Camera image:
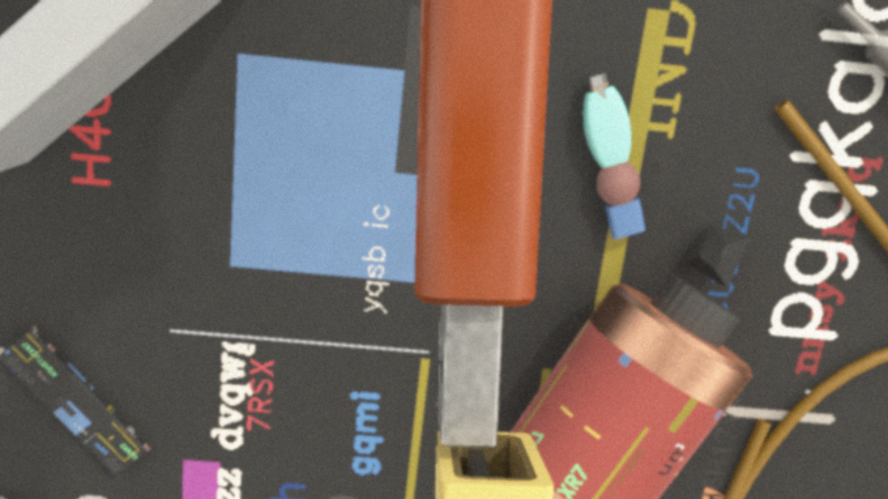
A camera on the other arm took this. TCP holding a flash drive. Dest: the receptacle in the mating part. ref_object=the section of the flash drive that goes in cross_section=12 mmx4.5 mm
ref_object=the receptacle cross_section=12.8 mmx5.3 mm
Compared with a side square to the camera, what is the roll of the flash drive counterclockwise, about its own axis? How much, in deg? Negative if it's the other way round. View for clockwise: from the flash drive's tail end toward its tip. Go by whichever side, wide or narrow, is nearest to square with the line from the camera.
+4

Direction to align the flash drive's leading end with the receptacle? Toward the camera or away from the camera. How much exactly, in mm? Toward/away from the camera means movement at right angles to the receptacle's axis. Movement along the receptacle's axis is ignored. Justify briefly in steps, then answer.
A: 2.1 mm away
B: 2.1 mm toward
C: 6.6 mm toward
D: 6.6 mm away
Tip at (464, 426), receptacle at (489, 455)
Gap along the axis ≈ 1.9 mm
Pushed straight in, it lands at (463, 447)
Its miss has a component of 6.6 px away from the camera
Scale that way ≈ 3.1 px/mm
Offset = 6.6 / 3.1 = 2.1 mm
So: B

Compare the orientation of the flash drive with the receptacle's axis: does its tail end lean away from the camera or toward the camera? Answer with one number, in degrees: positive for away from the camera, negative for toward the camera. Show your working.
If it were straight, the flash drive would be seen about 76° from end-on
It's seen about 73° from end-on
Its tail end leans 76 - 73 = 3° toward the camera, so its tip points away from the camera
So: -3

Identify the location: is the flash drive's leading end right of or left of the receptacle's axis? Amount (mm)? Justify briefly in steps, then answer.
Tip at (464, 426), receptacle at (489, 455)
Gap along the axis ≈ 1.9 mm
Pushed straight in, it lands at (463, 447)
Its miss has a component of 26.8 px left
Scale that way ≈ 11.58 px/mm
Offset = 26.8 / 11.58 = 2.3 mm
So: left, 2.3 mm

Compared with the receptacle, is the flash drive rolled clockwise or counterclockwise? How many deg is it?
counterclockwise, 1°
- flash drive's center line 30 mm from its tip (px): (478, 66)
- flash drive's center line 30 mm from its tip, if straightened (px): (479, 68)
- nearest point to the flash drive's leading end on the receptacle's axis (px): (491, 433)
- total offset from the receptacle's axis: 3.1 mm
